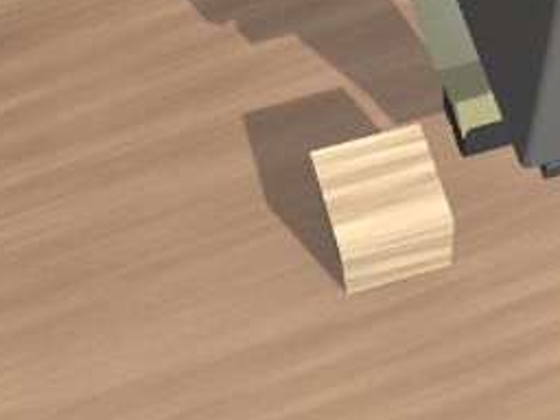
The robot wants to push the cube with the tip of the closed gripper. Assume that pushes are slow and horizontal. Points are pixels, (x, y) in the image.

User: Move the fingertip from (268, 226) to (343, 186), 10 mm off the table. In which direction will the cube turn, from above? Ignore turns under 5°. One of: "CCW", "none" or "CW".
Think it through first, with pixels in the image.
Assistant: In the image, it goes mostly right.
The center of mass is at (382, 210). Projected to the push's height, it's at (382, 217).
The push's line passes above the center of mass.
Pushing right, above the center of mass, turns it clockwise.
Answer: CW
